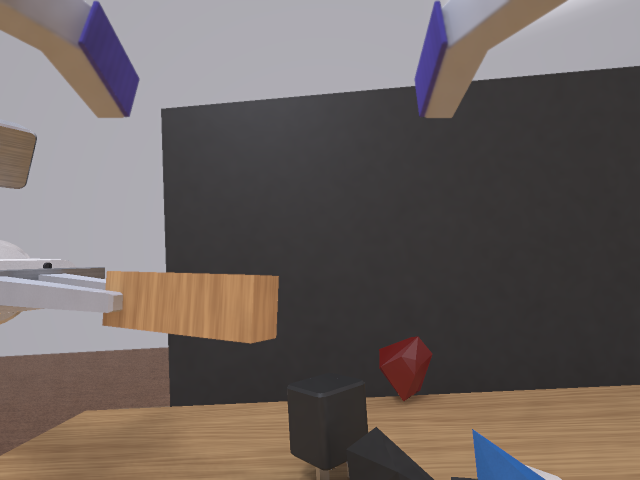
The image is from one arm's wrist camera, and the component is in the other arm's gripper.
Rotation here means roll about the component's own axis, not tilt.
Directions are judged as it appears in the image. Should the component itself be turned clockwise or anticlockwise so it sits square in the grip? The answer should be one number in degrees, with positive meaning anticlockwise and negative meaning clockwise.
+4.2
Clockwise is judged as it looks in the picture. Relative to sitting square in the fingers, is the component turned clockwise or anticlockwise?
Clockwise
